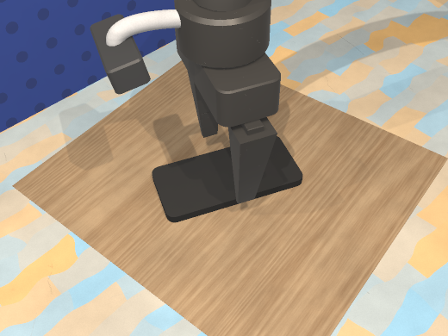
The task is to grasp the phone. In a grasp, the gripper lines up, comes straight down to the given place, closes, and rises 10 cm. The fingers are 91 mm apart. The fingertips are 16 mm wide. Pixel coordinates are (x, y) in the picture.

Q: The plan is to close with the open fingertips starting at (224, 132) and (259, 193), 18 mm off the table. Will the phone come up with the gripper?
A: No.
